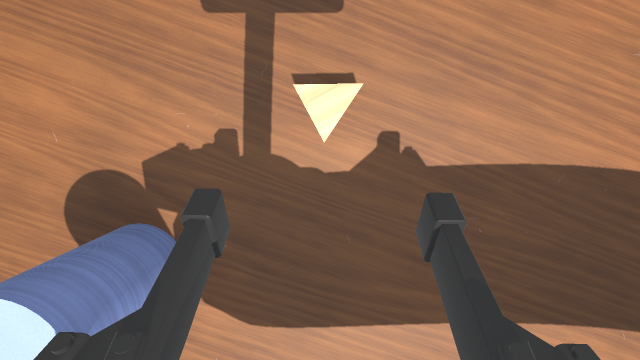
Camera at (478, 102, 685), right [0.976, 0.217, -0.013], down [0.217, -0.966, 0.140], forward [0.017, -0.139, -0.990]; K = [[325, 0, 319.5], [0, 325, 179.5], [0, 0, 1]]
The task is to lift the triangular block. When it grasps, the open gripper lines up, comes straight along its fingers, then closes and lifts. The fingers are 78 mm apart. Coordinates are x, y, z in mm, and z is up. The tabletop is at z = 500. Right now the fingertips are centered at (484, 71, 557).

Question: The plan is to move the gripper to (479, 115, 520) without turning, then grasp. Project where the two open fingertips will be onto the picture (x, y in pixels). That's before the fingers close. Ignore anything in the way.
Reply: (252, 106) and (410, 108)

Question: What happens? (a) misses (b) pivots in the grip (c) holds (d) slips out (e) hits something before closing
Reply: d

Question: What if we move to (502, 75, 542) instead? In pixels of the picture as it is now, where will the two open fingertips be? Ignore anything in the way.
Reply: (277, 203) and (451, 206)

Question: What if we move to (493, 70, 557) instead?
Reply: (246, 217) and (439, 221)

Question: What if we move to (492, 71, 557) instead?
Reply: (244, 213) and (437, 217)

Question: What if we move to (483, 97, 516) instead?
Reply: (256, 143) and (407, 145)
